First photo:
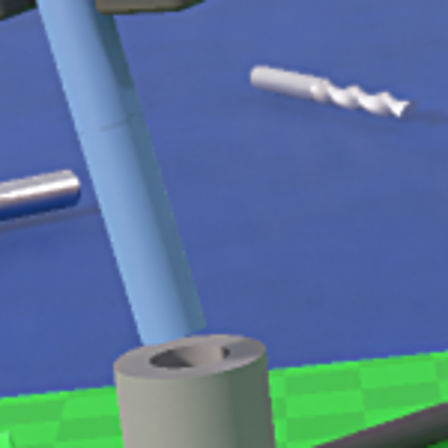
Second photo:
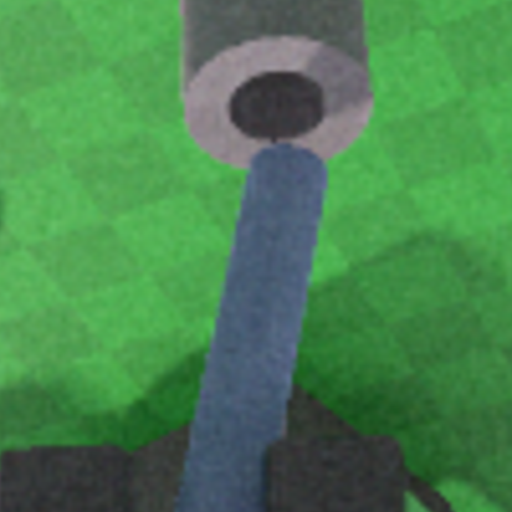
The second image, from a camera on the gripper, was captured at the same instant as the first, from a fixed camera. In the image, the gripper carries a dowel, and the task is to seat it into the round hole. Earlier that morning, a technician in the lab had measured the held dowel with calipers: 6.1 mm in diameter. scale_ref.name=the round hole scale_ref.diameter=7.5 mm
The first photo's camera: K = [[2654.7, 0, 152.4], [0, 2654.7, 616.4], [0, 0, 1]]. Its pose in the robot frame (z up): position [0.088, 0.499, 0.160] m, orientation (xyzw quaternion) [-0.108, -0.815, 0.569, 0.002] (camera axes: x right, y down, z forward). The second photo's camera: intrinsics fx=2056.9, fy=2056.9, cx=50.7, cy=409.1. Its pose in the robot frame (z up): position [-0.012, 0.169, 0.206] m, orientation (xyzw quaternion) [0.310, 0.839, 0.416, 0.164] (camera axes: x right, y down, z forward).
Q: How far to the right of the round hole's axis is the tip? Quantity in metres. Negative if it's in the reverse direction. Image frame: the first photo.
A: -0.001
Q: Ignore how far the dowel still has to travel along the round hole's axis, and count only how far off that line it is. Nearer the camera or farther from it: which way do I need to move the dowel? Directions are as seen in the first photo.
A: Farther from it.
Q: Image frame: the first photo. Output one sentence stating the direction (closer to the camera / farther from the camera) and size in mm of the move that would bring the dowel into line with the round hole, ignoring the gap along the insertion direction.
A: Move it 4 mm farther from the camera.
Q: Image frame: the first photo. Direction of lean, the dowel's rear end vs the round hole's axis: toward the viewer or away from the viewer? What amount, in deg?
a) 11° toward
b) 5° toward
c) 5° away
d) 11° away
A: c
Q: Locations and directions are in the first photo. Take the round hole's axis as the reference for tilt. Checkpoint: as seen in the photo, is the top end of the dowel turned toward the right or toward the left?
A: left
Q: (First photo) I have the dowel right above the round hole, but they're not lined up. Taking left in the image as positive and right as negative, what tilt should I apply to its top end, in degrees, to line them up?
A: -10°
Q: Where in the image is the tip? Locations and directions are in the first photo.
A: (174, 334)
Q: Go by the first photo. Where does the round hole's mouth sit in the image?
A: (189, 356)
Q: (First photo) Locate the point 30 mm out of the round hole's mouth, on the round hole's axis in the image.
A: (150, 33)
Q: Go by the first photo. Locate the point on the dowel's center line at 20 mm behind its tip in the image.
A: (110, 122)
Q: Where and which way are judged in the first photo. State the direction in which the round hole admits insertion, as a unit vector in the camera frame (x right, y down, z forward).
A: [0.12, 0.93, 0.35]
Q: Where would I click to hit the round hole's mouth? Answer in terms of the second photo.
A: (277, 107)
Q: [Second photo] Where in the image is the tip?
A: (288, 172)
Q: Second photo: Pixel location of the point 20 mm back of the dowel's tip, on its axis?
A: (247, 378)
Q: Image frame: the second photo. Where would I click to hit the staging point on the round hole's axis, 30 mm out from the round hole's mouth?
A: (299, 426)
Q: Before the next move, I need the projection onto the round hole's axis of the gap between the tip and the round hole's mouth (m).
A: 0.003 m
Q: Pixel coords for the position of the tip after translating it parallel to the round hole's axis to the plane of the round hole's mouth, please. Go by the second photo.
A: (286, 141)
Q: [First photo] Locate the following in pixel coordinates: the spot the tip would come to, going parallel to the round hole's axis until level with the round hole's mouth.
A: (178, 368)
